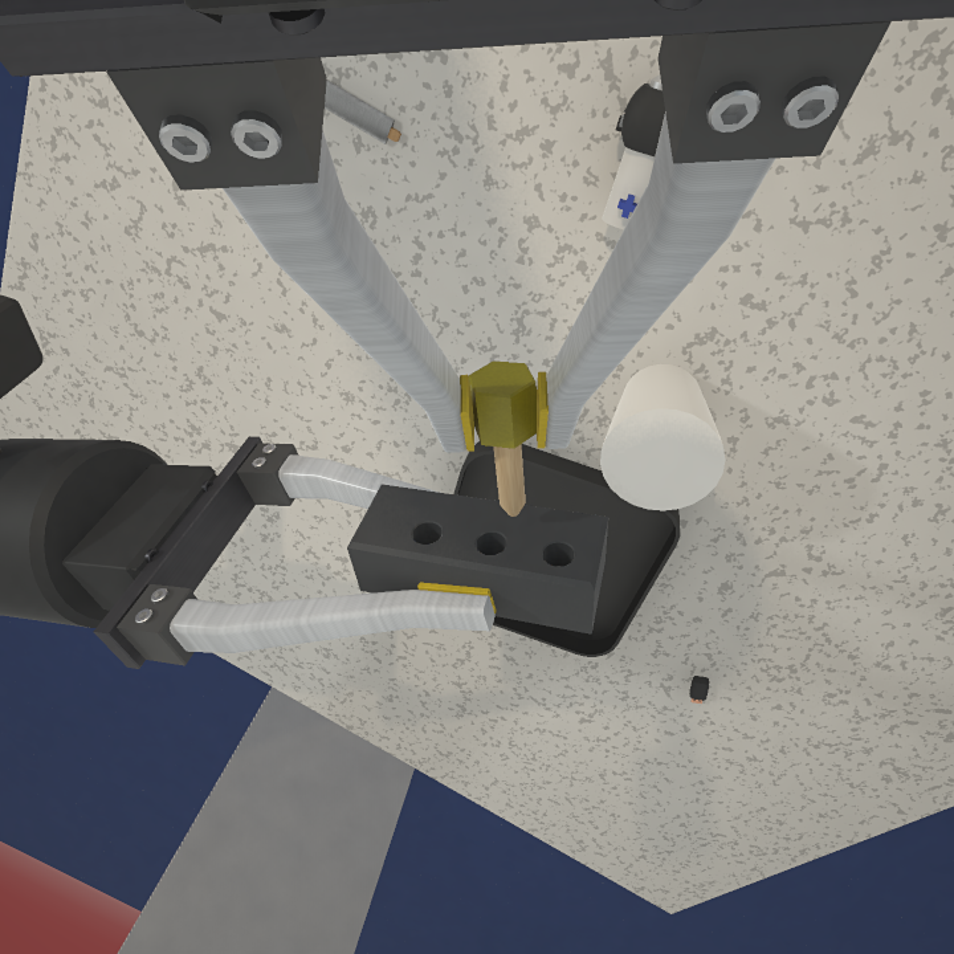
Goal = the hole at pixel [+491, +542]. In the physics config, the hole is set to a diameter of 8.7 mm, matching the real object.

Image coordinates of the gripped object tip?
[513, 512]
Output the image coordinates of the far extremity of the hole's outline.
[490, 531]
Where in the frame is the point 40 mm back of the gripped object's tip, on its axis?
[502, 396]
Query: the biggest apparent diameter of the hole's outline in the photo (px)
30 px
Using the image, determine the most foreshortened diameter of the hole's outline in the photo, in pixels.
23 px
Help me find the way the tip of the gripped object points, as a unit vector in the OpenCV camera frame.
[0.10, 0.75, 0.65]
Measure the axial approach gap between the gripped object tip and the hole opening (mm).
5.6 mm
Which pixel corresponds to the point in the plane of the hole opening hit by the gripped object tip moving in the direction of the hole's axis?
[514, 526]
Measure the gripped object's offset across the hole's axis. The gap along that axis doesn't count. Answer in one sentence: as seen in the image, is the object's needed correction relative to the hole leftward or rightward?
Its needed correction is leftward.
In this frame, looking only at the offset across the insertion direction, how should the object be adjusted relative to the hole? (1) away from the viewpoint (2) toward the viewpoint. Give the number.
2
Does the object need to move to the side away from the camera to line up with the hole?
No
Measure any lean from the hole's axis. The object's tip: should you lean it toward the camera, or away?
away
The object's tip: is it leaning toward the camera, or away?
toward
